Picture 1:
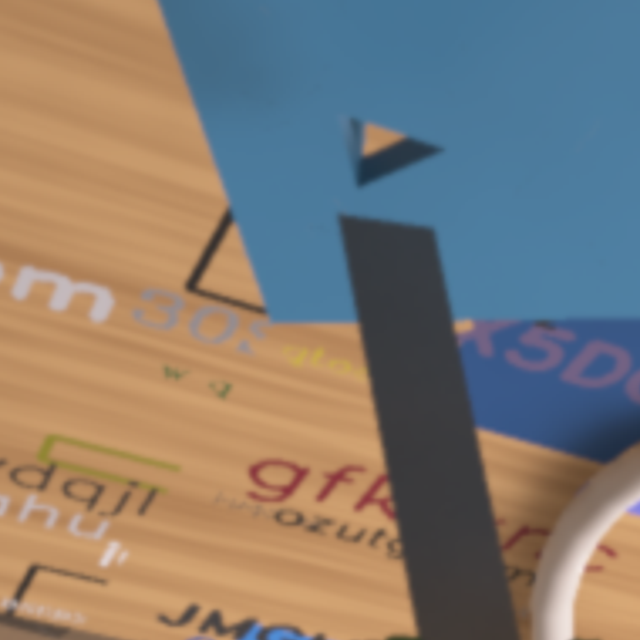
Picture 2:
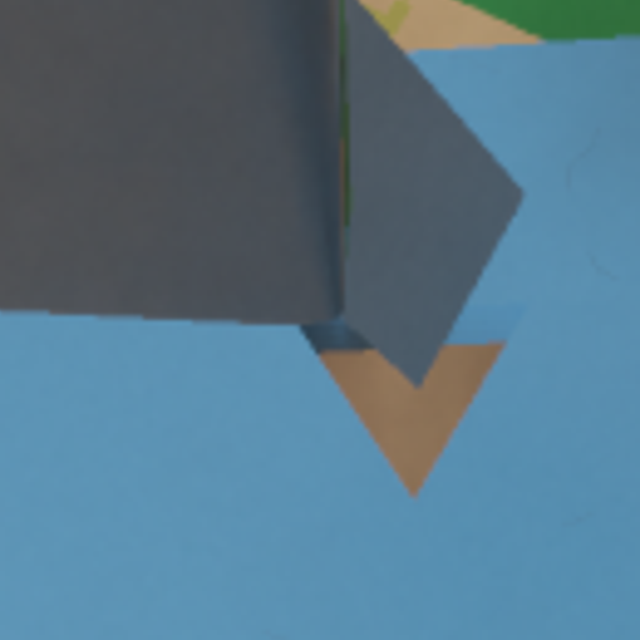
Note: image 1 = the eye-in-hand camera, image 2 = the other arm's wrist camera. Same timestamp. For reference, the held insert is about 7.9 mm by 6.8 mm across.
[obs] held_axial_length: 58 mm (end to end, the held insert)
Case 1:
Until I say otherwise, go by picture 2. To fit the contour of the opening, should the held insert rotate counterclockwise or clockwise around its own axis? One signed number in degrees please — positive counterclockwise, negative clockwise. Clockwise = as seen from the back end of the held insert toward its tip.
3
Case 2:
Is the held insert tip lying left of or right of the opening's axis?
Right
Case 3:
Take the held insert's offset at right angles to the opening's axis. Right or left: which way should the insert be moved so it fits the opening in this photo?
left
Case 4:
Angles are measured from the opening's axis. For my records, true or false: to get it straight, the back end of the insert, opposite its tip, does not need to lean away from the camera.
False
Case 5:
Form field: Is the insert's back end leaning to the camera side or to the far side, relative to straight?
The back end leans 11° to the camera side.
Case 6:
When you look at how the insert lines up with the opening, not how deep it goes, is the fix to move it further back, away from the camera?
Yes
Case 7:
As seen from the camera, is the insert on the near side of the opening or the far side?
near
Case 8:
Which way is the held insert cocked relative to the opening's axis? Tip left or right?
Right
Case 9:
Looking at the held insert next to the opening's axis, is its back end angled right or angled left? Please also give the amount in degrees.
8 deg left
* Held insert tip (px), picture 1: (373, 238)
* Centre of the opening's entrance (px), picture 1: (380, 151)
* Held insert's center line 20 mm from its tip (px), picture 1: (420, 474)
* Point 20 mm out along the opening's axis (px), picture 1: (361, 368)
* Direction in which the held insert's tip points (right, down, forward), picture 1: [-0.21, -0.91, 0.37]
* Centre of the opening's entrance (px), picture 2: (412, 372)
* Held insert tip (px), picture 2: (417, 262)
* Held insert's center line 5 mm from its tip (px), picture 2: (383, 227)
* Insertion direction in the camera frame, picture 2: [0.03, 0.27, 0.96]
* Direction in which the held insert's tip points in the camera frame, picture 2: [0.10, 0.05, 0.99]
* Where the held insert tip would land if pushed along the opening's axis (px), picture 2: (458, 381)
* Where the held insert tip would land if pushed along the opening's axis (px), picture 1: (382, 136)
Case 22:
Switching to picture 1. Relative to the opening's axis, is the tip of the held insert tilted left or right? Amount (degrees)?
13 deg left
